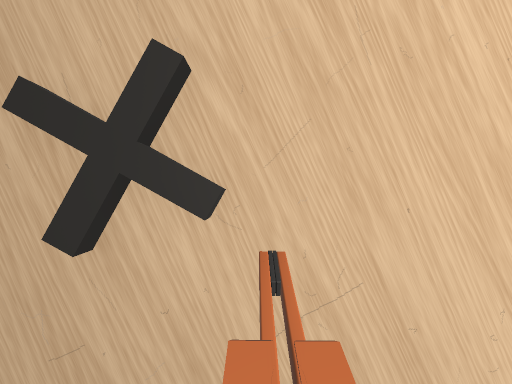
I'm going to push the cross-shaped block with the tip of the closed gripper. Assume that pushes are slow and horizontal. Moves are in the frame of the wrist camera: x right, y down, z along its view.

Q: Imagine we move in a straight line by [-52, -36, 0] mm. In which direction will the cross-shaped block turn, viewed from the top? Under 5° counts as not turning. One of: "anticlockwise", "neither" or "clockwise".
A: neither
